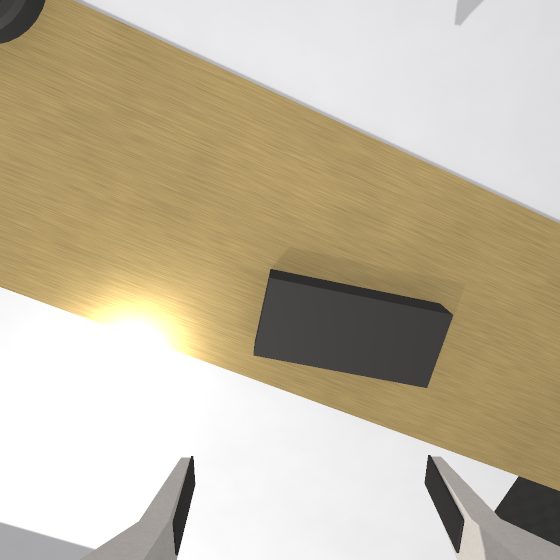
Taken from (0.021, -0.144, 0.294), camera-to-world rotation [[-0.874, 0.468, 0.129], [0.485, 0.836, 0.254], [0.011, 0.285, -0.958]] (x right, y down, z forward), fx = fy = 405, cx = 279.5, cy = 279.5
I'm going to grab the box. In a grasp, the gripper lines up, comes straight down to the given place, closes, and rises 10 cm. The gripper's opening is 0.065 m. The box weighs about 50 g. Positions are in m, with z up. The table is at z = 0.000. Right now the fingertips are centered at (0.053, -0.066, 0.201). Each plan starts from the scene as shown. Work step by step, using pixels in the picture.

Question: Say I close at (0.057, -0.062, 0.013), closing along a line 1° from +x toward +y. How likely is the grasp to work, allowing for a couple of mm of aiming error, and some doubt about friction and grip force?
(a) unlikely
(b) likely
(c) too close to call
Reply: Open fingertips: (248, 309) and (325, 265)
Their height above the table: 0.013 m
Way in: clear.
The fingers overlap it by 0.011 m from their tips.
They meet a corner or a slope.
That's too steep for friction to hold.
Answer: a

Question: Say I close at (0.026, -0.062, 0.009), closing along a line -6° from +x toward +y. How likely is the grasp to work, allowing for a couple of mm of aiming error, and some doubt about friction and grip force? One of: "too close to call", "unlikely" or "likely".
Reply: Open fingertips: (282, 282) and (365, 248)
Their height above the table: 0.009 m
Way in: a finger hits the box at (285, 294).
Answer: unlikely
